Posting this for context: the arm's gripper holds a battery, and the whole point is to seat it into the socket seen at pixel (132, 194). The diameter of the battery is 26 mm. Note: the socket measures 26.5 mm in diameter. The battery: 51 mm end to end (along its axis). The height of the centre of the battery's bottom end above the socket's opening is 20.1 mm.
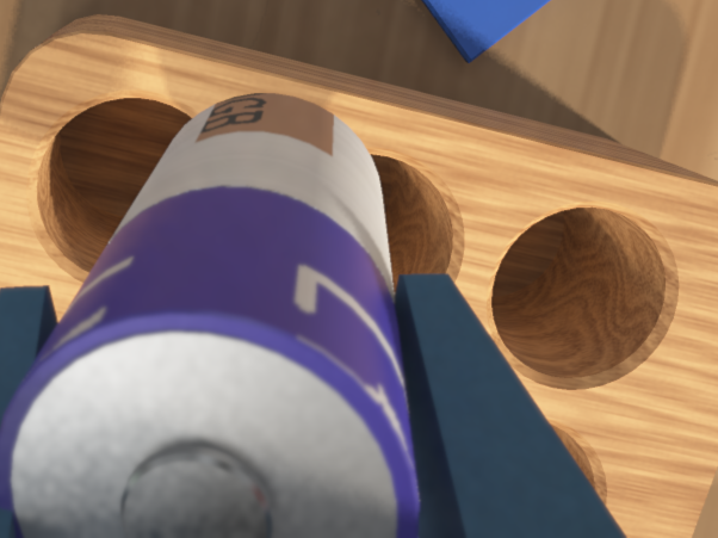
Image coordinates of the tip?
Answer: (267, 201)

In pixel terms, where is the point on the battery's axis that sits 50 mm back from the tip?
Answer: (198, 507)

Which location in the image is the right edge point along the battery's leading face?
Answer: (381, 208)

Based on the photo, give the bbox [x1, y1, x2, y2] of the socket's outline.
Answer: [35, 99, 227, 285]

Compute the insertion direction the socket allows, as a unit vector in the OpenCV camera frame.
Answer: [-0.07, -0.16, 0.98]

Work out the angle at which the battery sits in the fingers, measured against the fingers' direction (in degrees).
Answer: 29°

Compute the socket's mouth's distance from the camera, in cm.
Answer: 12.0 cm

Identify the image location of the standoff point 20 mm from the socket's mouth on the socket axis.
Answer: (129, 239)

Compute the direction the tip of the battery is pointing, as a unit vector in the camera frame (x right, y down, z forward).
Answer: [0.15, -0.27, 0.95]

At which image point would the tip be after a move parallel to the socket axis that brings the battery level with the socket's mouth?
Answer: (247, 161)

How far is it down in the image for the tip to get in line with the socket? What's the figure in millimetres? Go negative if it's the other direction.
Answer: 4.3

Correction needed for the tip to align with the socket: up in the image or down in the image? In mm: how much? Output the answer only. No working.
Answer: Down, 4.3 mm

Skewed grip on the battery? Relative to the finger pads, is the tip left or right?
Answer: Right

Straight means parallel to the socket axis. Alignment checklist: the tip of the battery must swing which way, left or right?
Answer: left

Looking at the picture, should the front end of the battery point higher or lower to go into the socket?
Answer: lower

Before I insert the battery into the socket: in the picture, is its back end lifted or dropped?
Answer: Dropped
